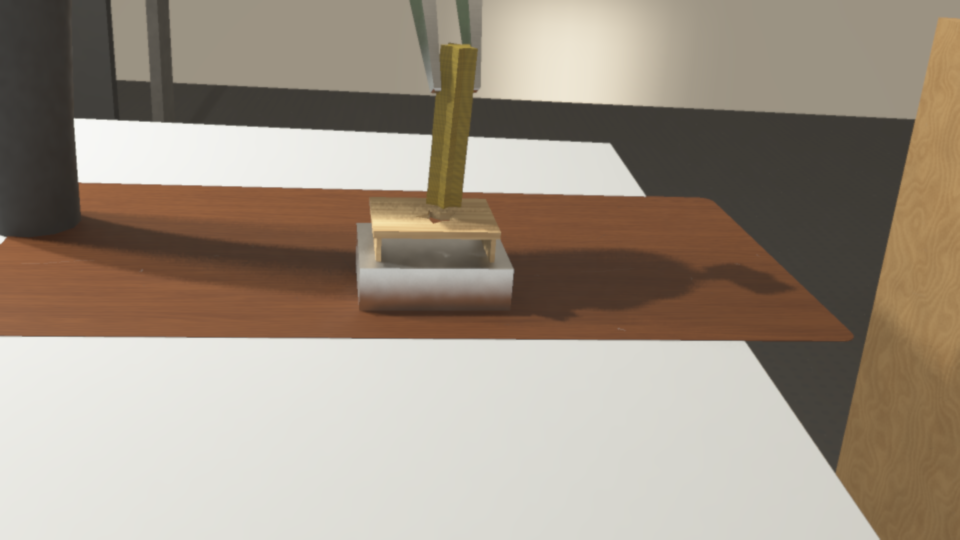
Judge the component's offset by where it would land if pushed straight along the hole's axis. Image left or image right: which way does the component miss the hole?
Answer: Image right
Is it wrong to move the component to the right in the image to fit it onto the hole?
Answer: Yes
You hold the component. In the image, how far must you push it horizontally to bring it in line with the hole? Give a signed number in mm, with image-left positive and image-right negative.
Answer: +3.0 mm
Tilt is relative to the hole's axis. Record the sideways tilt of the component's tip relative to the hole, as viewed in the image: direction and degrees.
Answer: Left, 2.7°
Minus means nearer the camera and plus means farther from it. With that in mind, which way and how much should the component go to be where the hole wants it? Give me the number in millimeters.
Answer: -6.4 mm
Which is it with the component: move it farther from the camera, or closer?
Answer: Move it closer to the camera, 6.4 mm.
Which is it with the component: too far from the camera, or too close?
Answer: Too far from the camera, 6.4 mm.
